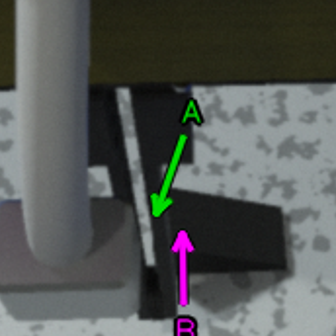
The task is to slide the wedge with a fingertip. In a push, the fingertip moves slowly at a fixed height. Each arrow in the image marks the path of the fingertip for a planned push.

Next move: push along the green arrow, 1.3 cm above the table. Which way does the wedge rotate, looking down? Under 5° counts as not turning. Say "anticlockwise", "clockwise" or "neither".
anticlockwise
